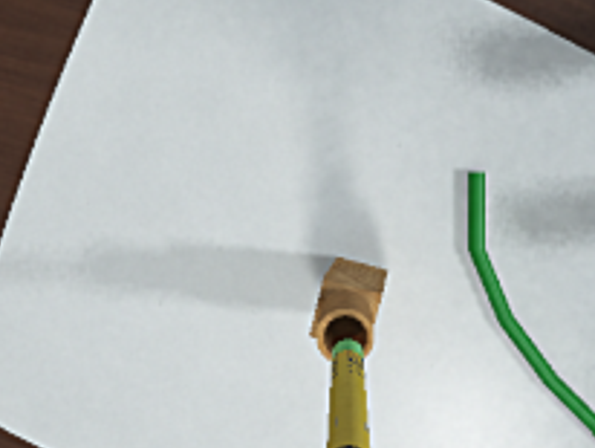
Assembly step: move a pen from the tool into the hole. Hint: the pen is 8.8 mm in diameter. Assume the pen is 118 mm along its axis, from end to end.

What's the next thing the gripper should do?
It's lined up and straight, so slide it straight in.
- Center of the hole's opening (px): [345, 337]
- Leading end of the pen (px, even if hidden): [347, 353]
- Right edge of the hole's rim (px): [367, 337]
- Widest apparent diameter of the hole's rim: 44 px
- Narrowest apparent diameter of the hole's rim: 42 px
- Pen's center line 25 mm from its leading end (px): [347, 380]
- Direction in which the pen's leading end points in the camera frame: [-0.01, -0.34, 0.94]
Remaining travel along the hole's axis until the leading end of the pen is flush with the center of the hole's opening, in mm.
Hard to tell from nearly end-on: about 0 to 23 mm. A look from the side would help.
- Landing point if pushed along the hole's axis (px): [347, 342]
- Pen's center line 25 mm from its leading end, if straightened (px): [347, 380]
